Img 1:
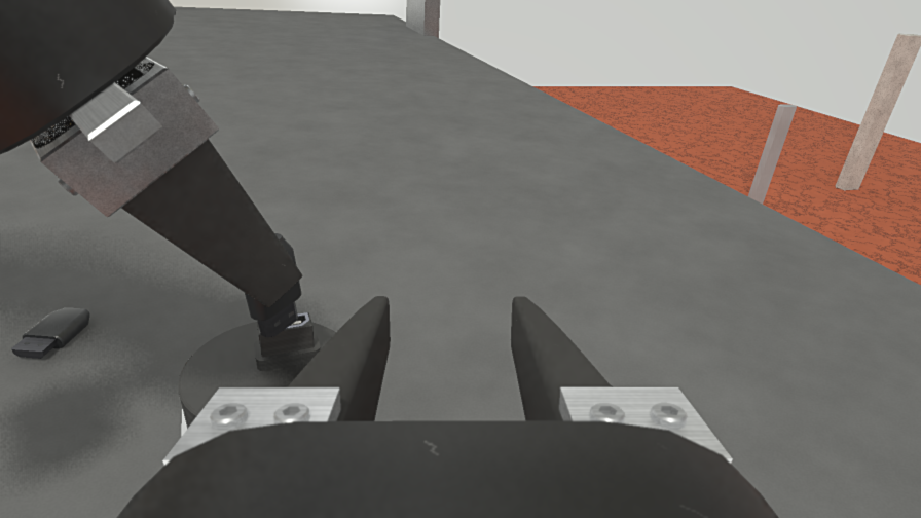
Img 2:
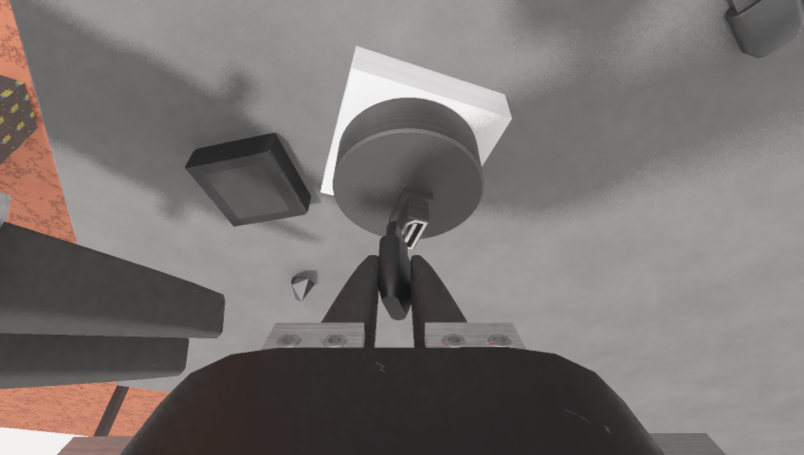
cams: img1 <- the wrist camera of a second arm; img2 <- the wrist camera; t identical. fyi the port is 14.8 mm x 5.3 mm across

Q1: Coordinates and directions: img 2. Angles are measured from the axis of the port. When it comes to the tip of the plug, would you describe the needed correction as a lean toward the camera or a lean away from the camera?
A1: Toward
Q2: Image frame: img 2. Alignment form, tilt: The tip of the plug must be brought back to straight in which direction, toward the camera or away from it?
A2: The tip must be brought back 5.1° toward the camera.
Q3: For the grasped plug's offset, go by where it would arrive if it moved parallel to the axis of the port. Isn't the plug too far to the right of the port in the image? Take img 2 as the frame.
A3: No
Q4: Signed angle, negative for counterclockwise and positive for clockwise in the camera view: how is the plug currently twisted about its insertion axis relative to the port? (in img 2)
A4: -35.7°
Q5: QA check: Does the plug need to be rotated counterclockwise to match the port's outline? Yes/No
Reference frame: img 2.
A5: No
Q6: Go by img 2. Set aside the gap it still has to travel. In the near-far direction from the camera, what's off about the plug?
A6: It's too near the camera.
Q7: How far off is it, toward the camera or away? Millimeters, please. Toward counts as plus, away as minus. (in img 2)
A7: +3.3 mm
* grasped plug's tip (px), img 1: (281, 326)
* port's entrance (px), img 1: (284, 322)
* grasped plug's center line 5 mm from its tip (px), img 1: (279, 314)
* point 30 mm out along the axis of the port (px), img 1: (276, 247)
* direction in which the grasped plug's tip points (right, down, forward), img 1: [0.00, 0.85, 0.53]
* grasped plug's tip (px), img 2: (396, 234)
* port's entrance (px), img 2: (410, 234)
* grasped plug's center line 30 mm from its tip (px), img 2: (394, 300)
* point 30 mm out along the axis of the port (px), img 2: (411, 303)
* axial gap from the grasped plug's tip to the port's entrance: 2.7 mm
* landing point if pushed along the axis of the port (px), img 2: (396, 228)
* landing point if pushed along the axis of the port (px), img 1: (282, 333)
